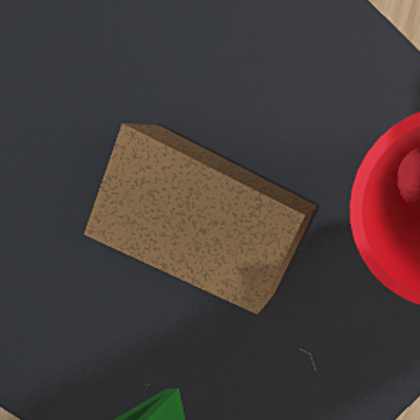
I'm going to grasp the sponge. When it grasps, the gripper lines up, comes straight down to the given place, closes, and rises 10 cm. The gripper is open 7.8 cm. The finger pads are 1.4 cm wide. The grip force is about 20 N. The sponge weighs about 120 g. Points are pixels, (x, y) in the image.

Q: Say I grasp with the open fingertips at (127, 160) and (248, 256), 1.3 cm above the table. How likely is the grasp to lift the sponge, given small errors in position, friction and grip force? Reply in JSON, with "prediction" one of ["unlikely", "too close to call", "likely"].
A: {"prediction": "unlikely"}
